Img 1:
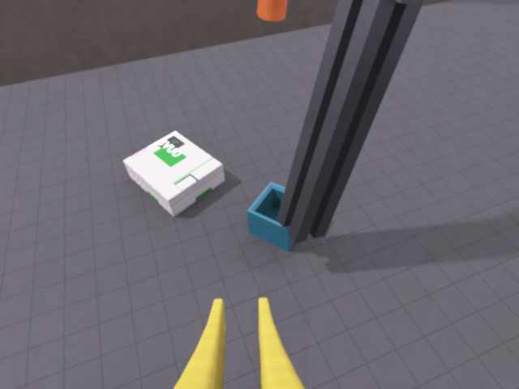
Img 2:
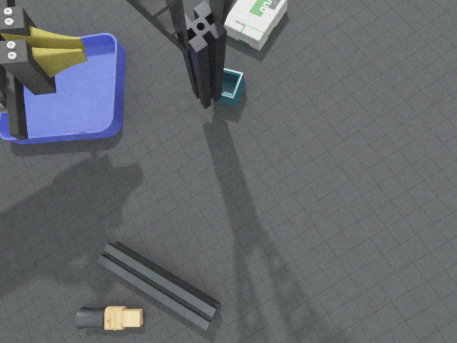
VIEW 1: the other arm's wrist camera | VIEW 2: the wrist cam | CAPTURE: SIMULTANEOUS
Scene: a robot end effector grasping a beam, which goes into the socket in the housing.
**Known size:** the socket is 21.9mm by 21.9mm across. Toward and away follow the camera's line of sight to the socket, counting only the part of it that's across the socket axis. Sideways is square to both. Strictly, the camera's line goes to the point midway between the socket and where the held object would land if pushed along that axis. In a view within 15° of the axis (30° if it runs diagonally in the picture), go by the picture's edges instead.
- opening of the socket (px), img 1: (279, 204)
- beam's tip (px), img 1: (300, 227)
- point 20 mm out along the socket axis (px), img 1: (280, 181)
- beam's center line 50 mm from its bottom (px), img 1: (327, 150)
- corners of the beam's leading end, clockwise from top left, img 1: (276, 218), (305, 212), (324, 236), (294, 243)
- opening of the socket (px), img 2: (225, 82)
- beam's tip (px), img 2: (207, 95)
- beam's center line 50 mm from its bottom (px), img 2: (205, 77)
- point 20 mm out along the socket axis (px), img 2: (221, 71)
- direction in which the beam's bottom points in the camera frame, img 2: [-0.04, 0.01, 1.00]
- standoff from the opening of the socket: 3.4 mm
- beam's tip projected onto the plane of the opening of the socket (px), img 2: (208, 96)
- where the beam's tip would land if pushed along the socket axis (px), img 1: (300, 230)

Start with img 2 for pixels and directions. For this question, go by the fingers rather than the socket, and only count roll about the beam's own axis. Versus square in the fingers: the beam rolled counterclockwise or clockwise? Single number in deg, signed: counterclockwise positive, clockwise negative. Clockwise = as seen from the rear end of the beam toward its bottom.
0

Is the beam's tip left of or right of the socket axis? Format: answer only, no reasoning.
left

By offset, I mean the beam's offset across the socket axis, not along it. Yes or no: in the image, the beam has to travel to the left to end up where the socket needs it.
No

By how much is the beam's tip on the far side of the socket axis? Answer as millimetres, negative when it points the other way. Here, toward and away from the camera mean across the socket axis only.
-6.8

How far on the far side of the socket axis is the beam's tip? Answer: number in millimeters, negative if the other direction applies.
-6.8

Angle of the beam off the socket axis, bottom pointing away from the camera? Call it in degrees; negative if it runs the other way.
13

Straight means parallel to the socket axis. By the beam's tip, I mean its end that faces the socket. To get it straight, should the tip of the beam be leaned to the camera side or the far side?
Lean it 13° to the camera side.

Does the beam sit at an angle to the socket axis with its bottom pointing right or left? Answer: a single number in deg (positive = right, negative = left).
-8

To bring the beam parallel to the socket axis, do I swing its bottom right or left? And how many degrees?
right, 8°

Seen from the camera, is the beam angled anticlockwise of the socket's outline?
No
